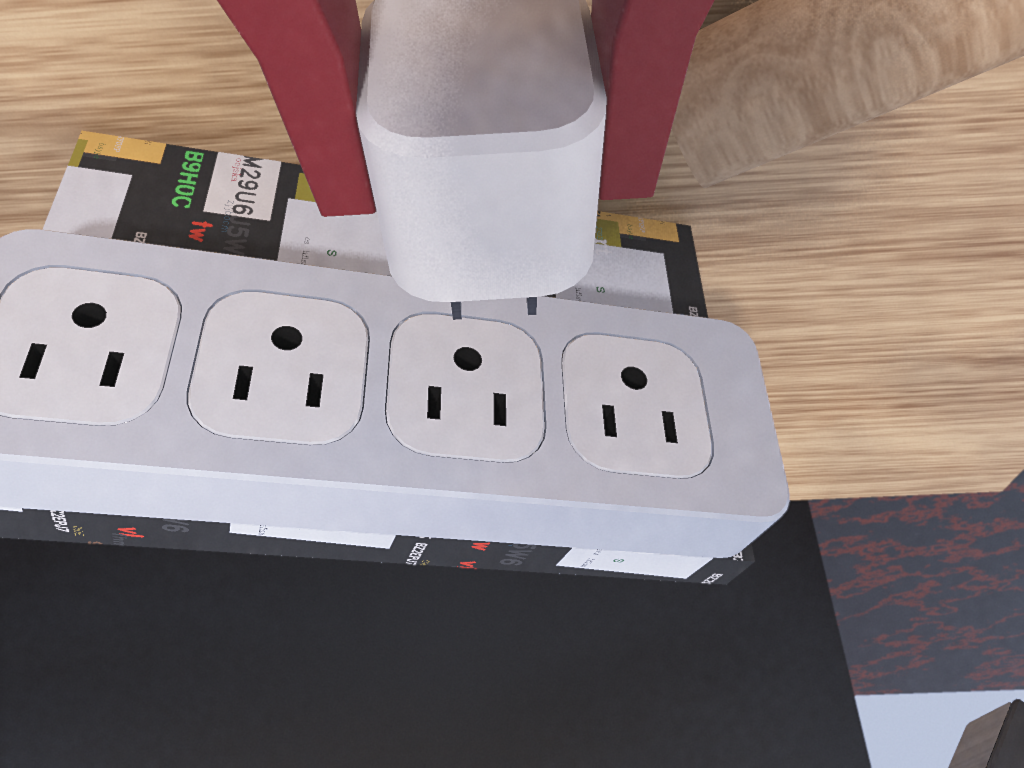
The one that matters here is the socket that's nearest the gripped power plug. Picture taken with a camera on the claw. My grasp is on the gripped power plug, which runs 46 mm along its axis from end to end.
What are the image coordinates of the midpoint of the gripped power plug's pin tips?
(492, 281)
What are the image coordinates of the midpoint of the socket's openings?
(467, 383)
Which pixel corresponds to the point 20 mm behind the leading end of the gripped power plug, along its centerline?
(487, 197)
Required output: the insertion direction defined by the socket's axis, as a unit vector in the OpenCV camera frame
[-0.23, 0.54, 0.81]
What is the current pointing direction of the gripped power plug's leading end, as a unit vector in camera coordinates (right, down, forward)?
[0.02, 0.55, 0.84]
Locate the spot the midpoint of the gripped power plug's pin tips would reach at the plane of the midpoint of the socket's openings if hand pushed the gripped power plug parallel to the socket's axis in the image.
(467, 358)
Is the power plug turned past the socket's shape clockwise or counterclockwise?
counterclockwise
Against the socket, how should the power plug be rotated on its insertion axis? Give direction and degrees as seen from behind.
Clockwise 2°
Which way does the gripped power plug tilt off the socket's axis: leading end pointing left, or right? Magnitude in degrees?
14° right
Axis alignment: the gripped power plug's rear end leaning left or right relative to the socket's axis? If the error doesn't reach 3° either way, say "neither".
left
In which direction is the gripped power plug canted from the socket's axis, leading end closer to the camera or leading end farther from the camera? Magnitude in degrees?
4° farther
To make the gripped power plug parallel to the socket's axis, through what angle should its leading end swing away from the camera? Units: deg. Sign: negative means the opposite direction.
-4
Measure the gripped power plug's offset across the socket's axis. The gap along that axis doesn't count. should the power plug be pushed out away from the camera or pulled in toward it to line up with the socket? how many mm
pulled in toward the camera, 5.7 mm
